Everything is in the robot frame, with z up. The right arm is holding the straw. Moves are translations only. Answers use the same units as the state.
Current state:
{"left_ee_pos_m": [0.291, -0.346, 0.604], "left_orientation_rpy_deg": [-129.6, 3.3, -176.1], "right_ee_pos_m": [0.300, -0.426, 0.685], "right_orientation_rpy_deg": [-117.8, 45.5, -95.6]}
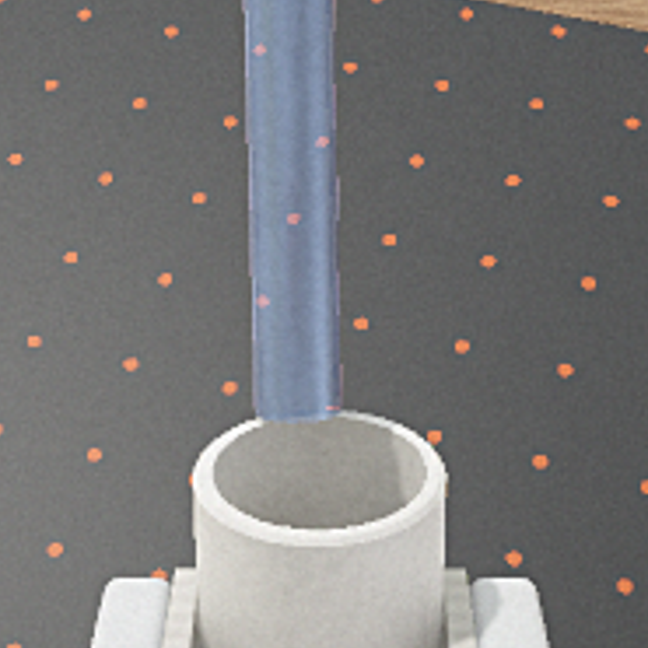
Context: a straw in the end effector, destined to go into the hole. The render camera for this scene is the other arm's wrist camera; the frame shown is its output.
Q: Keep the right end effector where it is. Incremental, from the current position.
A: [0.000, 0.000, 0.000]

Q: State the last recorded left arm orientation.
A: [-129.6, 3.3, -176.1]
